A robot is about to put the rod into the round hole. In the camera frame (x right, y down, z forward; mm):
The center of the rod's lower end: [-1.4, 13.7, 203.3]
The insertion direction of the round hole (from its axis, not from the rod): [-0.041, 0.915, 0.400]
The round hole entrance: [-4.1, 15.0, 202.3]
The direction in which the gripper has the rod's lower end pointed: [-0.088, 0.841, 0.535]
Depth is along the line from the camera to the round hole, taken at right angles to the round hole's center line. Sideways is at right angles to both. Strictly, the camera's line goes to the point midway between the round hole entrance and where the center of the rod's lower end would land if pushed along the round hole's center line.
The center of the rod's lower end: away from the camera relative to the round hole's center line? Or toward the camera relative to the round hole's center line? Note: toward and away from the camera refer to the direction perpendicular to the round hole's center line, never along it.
away
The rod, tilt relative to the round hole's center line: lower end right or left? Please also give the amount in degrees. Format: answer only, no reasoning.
left, 3°
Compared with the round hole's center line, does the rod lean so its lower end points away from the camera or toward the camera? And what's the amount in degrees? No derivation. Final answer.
away, 9°
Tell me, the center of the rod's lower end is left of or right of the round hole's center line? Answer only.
right
